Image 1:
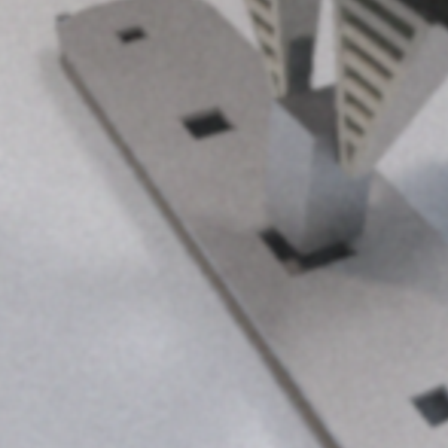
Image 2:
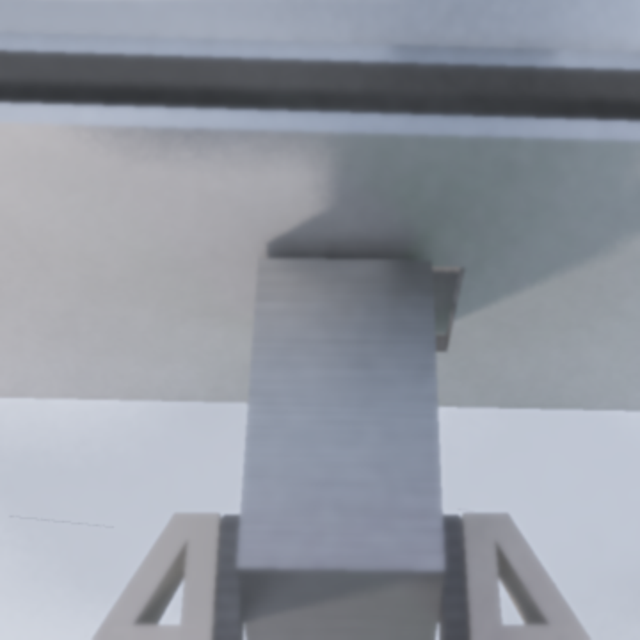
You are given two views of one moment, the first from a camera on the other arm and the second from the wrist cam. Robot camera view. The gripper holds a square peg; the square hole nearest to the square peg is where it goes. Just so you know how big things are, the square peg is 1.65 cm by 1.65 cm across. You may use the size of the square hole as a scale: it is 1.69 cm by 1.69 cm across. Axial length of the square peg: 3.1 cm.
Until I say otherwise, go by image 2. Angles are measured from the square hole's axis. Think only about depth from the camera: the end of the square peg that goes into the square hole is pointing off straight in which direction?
Away from the camera
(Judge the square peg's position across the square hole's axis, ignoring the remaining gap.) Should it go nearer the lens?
No
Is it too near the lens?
Yes
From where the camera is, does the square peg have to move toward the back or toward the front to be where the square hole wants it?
back
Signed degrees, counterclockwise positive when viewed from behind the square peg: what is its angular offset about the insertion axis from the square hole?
+3
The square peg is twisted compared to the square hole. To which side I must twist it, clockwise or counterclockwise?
Clockwise
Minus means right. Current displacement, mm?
2.9 mm
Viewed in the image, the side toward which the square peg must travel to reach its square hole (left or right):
Right
